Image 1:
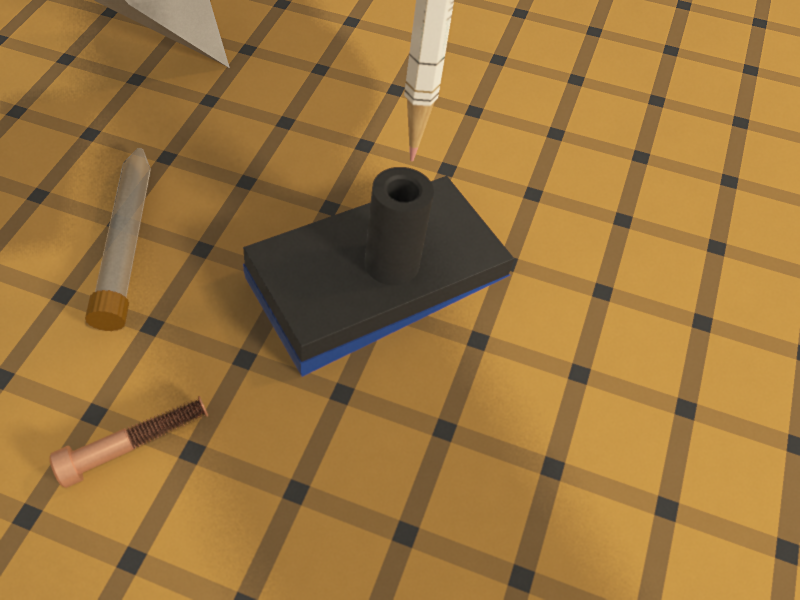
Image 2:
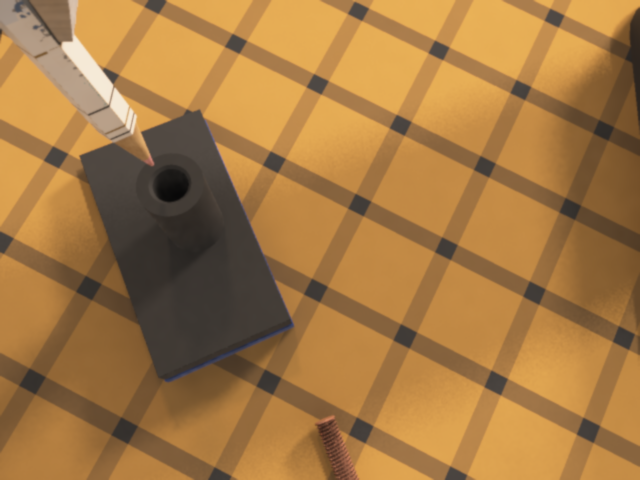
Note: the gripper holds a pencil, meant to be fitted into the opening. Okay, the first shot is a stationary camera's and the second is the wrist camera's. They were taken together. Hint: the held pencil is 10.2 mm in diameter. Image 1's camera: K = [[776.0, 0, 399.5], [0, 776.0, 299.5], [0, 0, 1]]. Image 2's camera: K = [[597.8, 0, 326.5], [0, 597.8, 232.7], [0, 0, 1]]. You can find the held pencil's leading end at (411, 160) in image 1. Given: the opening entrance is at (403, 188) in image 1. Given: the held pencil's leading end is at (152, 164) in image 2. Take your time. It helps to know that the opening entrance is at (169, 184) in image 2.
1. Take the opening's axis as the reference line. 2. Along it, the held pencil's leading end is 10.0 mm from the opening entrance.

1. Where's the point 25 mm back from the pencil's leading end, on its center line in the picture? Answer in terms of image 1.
(421, 94)
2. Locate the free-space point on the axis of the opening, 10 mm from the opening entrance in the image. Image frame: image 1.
(406, 166)
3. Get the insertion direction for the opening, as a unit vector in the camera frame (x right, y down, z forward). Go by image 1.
[-0.10, 0.59, 0.80]
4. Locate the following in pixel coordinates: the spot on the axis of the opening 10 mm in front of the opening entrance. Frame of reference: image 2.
(161, 171)
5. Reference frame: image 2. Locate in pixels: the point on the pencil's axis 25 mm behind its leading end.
(116, 122)
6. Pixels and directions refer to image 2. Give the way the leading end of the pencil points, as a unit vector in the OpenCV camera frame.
[0.08, 0.31, 0.95]
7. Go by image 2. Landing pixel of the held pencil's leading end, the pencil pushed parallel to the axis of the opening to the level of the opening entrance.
(160, 177)
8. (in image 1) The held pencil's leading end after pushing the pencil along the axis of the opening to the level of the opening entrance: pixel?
(408, 182)
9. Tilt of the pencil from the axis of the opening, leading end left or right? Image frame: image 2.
right
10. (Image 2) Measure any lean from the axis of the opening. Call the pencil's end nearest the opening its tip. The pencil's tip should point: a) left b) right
a
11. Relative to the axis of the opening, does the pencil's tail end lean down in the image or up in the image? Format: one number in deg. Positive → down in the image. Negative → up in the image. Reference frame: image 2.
-1
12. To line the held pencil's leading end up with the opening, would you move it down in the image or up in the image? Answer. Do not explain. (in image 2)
down
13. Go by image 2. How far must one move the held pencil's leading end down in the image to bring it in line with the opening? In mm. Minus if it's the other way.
2.1
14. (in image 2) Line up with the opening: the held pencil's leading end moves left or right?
right
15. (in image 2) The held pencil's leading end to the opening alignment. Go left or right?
right
